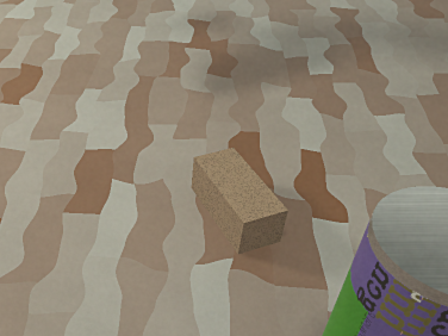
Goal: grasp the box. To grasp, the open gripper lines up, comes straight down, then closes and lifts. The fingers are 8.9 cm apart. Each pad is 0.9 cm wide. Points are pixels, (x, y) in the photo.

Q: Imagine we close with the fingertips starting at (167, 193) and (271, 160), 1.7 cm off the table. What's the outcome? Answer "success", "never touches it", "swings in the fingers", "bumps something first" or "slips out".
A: success
